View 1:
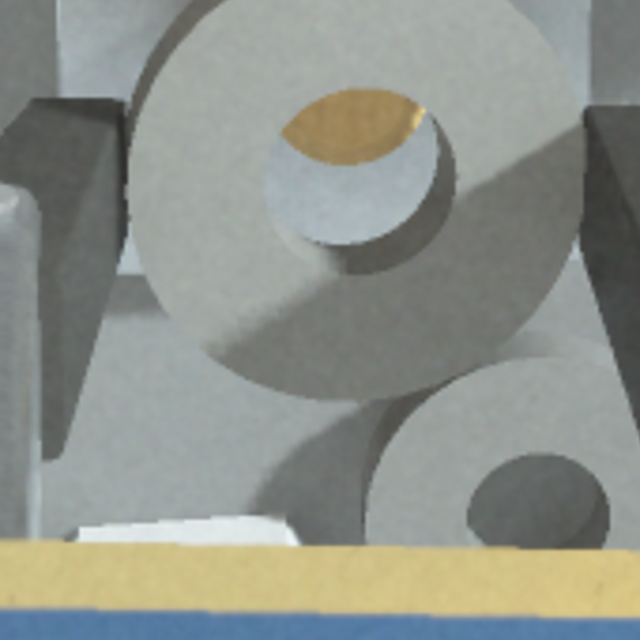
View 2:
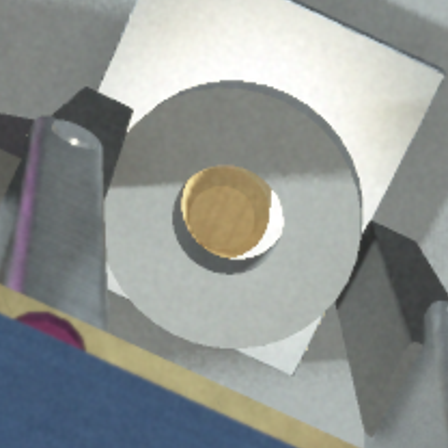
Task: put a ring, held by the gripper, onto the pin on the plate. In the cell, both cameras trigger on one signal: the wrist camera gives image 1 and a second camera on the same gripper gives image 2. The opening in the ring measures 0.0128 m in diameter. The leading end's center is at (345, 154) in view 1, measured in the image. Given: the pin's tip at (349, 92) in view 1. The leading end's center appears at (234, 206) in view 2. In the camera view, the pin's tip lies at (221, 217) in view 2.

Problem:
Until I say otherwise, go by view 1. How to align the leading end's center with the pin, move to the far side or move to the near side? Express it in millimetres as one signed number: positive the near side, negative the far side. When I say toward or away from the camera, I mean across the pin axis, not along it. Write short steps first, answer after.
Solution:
View 1: leading end at (345, 154), pin at (349, 92)
View 2: leading end at (234, 206), pin at (221, 217)
Let g be the gap along the axis, d the offset away from view 1's camera, and s the offset to the right in view 1
s ≈ -1.2 mm
In view 1 it looks 4.0 mm out along the axis: 0.28 g + 0.96 d + 0.01 s = 4.0
In view 2 it looks -1.6 mm out along the axis: 0.3 g - 0.95 d + 0.02 s = -1.6
Solving: g = 4.1 mm, d = 3.0 mm
Final answer: 3.0
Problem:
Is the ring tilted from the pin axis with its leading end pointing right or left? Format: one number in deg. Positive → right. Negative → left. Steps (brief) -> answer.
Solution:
Leading end at (345, 154)
10 mm back along its center line: (370, 200)
If it were straight, that would be at (356, 201)
The difference has a component of 13.4 px right
At about 15.73 px/mm, that's 13.4 / 15.73 = 0.9 mm
Its rear end leans asin(0.9 / 10) = 5° that way, so its leading end points left
Final answer: -5
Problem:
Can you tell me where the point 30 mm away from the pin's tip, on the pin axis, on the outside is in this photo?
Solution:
(386, 235)
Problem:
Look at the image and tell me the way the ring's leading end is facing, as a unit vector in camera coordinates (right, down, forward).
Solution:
[-0.14, -0.19, 0.97]
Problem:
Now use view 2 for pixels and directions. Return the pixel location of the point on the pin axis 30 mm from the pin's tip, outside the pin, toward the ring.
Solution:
(201, 306)
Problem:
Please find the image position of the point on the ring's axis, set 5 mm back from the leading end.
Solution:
(228, 217)
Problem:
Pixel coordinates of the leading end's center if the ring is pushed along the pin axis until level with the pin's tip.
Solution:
(236, 196)
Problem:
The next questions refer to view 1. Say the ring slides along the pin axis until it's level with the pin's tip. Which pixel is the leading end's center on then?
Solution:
(341, 137)
